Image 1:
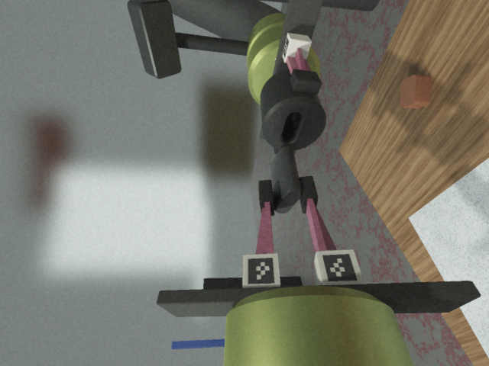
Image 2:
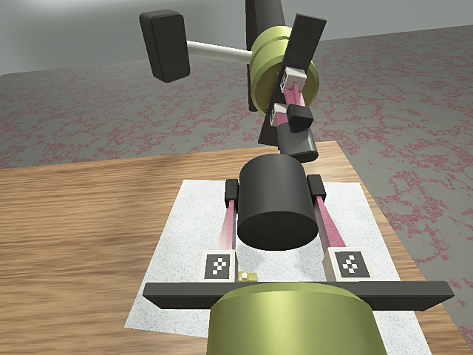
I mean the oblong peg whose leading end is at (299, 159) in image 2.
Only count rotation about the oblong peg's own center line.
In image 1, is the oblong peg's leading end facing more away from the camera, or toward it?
Away
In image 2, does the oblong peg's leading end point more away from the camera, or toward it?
Toward
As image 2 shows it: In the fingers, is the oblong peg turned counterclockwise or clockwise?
Counterclockwise
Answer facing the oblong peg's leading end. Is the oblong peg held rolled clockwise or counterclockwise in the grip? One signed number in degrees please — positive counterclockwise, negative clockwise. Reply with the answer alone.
+27.0
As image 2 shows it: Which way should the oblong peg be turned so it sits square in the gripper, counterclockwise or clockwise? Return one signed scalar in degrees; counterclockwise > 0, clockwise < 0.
-27.0
